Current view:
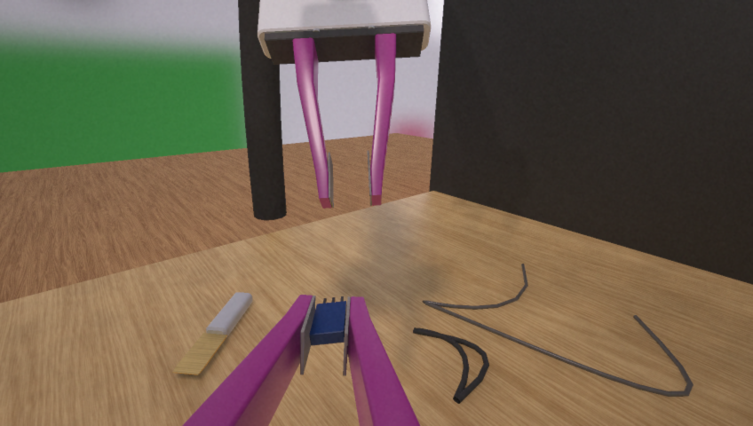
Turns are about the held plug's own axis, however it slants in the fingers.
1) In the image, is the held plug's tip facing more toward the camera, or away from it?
Away
